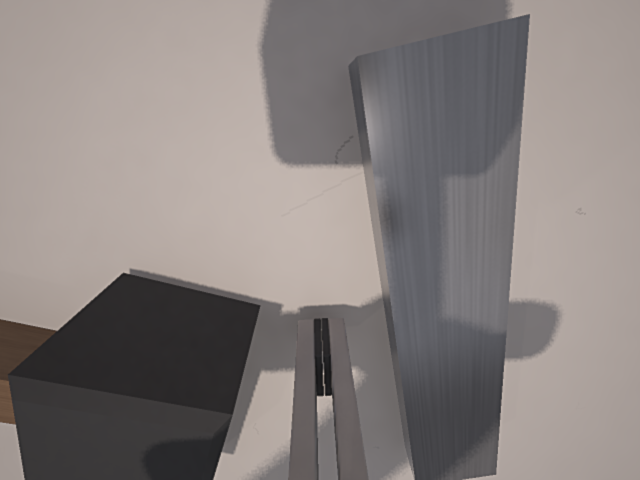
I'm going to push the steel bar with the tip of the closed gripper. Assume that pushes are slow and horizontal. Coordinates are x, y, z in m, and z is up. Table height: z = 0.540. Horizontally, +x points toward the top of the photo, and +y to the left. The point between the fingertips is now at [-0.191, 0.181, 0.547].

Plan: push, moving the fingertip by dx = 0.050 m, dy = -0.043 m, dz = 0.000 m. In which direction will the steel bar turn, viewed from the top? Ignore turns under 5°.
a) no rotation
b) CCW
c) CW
c

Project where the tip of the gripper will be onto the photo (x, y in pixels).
[467, 203]

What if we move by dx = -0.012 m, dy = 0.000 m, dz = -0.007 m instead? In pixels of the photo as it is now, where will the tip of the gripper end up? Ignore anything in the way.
[321, 348]

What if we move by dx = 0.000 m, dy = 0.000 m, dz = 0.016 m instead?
[323, 374]

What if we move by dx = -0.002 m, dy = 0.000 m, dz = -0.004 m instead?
[321, 333]
